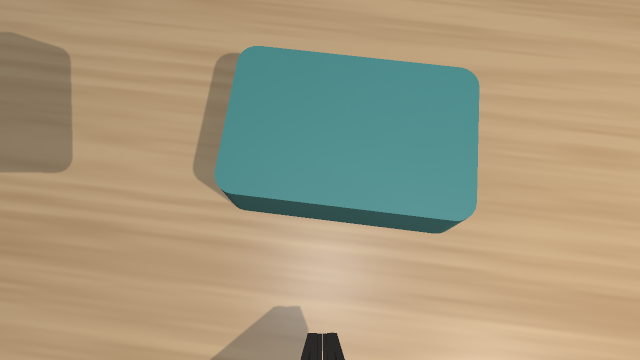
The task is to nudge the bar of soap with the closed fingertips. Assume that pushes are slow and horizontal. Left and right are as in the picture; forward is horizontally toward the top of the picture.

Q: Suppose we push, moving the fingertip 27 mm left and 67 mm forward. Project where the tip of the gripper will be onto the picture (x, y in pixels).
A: (251, 150)

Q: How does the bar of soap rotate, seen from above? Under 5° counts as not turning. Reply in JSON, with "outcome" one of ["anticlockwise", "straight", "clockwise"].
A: {"outcome": "clockwise"}
